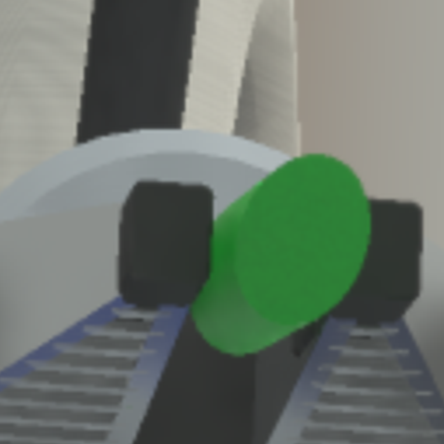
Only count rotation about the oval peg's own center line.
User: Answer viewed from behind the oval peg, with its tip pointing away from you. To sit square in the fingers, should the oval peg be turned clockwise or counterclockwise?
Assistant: clockwise
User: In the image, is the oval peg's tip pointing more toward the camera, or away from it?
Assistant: toward
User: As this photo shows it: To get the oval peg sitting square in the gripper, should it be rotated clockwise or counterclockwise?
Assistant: counterclockwise
